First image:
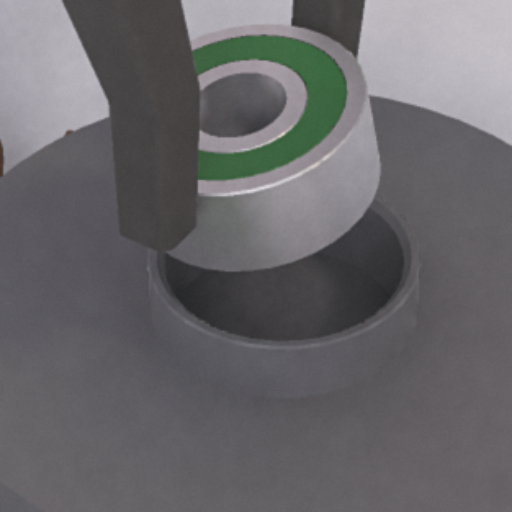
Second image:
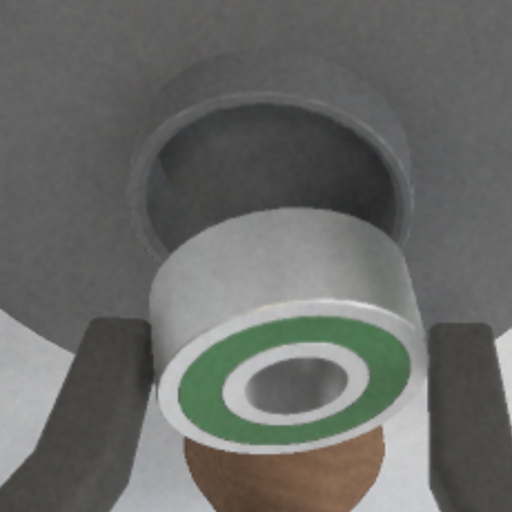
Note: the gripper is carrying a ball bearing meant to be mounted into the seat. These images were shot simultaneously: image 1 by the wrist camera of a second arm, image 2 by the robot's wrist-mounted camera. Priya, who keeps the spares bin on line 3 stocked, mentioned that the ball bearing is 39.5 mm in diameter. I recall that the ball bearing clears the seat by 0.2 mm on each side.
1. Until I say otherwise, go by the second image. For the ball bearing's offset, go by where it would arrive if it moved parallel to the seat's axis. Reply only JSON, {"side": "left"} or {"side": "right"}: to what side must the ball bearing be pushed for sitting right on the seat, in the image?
{"side": "left"}
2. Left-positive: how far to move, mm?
2.2 mm
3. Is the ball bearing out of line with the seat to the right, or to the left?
right
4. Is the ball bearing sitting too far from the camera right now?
Yes
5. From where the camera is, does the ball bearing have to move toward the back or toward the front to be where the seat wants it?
front
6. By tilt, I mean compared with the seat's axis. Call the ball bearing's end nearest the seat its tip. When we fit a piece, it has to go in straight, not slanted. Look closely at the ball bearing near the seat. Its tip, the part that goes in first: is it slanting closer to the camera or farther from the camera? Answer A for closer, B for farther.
A
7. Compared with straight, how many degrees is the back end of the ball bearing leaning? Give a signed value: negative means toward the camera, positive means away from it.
+5°
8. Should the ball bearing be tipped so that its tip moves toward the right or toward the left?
Its tip should move toward the right.
